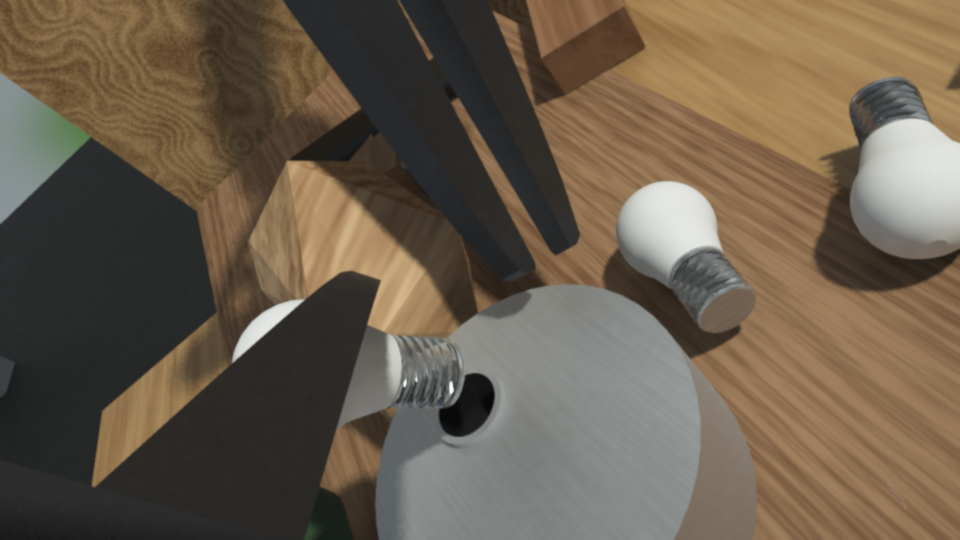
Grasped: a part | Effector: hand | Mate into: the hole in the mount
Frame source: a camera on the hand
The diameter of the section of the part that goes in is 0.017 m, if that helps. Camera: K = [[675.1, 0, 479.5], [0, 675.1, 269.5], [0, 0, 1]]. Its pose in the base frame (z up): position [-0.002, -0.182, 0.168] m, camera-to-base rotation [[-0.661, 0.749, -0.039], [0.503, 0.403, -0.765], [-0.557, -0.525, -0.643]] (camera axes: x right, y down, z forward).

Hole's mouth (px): (466,404)
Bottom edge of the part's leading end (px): (440,403)
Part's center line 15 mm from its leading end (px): (391,371)
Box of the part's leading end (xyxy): [430, 341, 464, 405]
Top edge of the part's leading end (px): (453,342)
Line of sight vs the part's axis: 58°
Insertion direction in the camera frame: [0.56, 0.53, 0.64]

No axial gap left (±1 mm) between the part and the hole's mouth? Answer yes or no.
No
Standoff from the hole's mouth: 14.3 mm
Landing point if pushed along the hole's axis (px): (480,397)
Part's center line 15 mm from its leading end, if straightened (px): (408,344)

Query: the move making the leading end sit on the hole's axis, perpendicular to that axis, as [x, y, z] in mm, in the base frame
[3.9, -2.0, 0.0]

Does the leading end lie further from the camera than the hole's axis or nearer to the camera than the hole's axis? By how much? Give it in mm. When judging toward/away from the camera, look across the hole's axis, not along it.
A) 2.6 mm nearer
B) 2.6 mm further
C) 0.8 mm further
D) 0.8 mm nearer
A

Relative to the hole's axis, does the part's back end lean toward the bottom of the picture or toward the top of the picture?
Down

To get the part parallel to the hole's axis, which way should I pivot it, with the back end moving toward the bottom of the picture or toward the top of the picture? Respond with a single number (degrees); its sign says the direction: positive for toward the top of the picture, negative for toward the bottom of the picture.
+28

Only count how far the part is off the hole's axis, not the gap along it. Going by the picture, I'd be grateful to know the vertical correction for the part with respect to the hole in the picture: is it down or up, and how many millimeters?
Down, 3.5 mm

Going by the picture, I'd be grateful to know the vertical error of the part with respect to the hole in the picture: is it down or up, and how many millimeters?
Up, 3.5 mm

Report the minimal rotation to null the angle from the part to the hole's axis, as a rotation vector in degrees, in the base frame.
[-2, -29, 0]

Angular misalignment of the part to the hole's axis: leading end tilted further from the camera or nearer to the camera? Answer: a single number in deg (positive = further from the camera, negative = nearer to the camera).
-7

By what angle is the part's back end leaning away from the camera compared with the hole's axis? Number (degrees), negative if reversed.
+7
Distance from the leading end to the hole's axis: 4.4 mm
